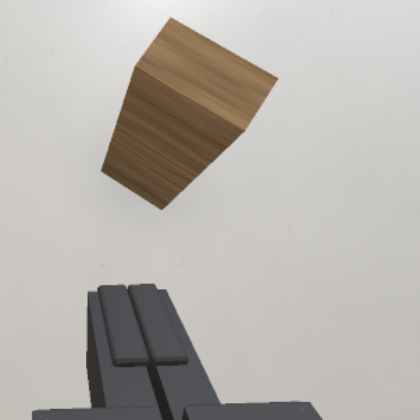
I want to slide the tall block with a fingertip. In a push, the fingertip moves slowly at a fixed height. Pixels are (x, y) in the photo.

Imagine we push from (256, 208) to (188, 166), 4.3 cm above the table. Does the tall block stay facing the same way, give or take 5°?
Yes.
